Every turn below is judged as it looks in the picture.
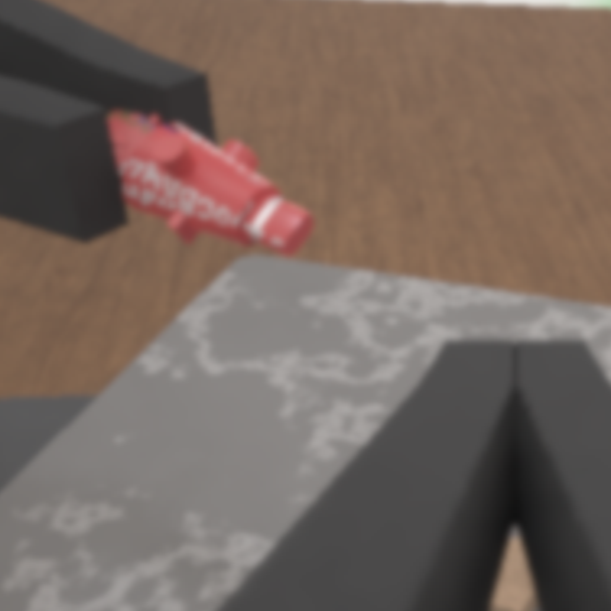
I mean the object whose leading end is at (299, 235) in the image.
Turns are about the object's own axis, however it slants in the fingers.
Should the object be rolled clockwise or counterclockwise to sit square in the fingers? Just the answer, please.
clockwise
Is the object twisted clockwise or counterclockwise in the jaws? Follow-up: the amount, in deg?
31 degrees counterclockwise
